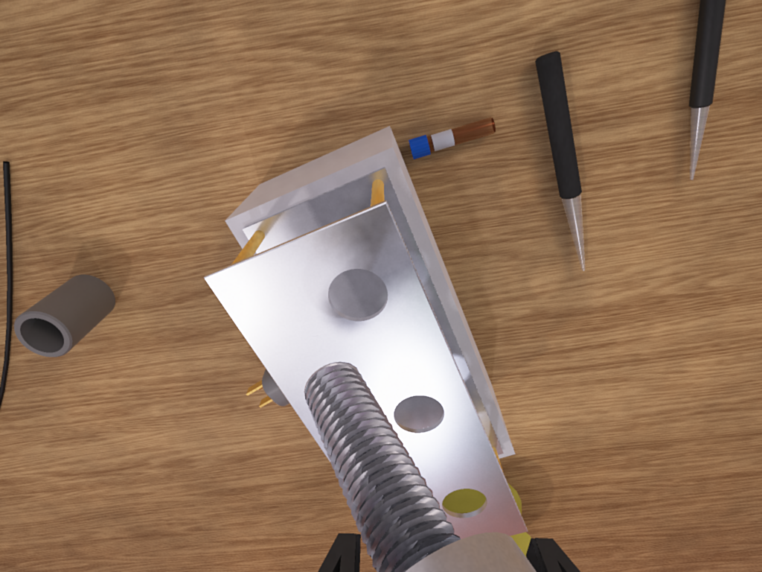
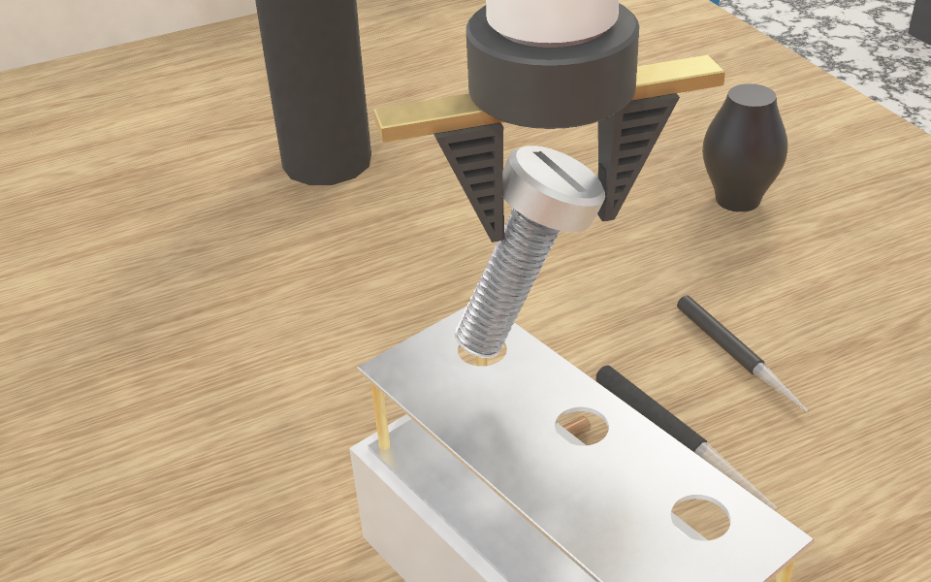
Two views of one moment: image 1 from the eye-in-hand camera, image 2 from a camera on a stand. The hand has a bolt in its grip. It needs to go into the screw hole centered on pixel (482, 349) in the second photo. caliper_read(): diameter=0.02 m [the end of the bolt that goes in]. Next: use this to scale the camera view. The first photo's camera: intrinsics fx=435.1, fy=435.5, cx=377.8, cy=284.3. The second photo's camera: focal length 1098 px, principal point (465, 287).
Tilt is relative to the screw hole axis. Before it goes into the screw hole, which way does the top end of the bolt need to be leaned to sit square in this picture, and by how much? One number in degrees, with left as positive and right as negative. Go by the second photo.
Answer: 24°
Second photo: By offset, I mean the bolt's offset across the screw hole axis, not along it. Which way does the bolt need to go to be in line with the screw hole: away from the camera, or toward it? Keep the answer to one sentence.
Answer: It needs to go away from the camera.
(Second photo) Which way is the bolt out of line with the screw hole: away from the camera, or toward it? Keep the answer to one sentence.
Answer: It is out of line toward the camera.
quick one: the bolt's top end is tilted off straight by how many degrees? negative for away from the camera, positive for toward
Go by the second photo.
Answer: -5°
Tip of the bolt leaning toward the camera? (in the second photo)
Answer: Yes
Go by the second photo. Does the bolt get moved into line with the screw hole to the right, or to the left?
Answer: right
